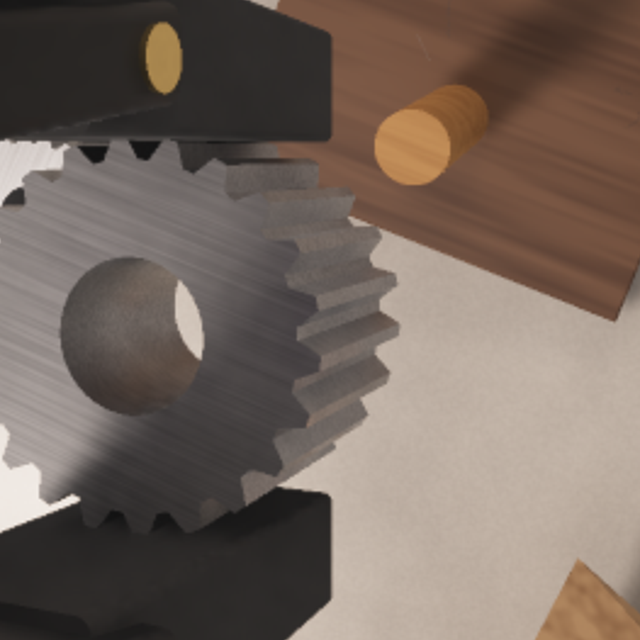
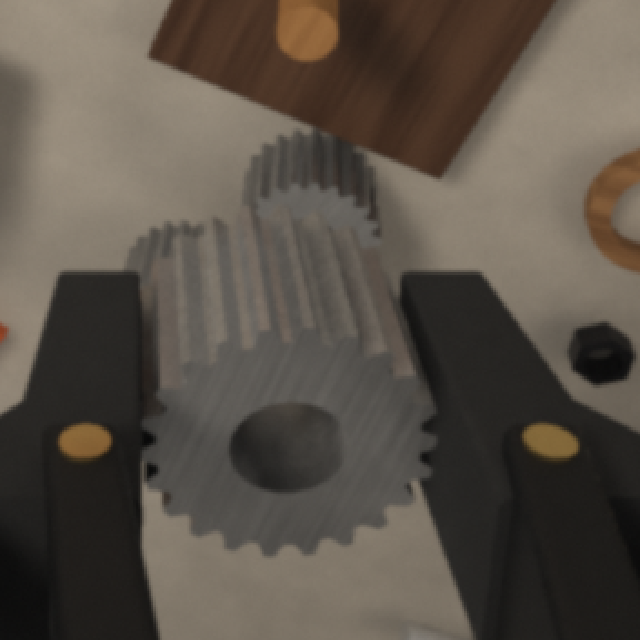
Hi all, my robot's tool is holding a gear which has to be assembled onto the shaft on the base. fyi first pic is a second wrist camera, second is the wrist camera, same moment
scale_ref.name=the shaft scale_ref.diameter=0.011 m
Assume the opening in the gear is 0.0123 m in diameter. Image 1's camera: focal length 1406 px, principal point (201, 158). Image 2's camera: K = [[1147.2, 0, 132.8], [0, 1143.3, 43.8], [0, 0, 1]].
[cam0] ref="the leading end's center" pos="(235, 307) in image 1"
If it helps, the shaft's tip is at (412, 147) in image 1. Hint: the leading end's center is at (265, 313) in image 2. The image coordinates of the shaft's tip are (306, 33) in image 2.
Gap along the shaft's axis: 78 mm
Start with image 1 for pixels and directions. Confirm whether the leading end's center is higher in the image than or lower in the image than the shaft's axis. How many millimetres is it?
Lower, 3 mm
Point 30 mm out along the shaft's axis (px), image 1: (361, 183)
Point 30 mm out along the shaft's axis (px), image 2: (303, 117)
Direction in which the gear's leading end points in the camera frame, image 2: [0.00, -0.42, 0.91]
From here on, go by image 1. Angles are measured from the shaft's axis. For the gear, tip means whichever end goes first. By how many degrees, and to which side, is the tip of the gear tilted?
3° to the right
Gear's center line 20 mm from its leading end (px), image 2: (285, 432)
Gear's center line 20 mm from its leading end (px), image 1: (142, 332)
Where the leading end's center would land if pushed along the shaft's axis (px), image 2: (287, 32)
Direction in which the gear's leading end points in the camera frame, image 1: [0.39, 0.00, 0.92]
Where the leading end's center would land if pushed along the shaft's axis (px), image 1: (412, 171)
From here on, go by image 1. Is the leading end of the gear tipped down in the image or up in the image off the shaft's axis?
Down
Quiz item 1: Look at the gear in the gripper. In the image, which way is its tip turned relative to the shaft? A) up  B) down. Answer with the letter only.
B
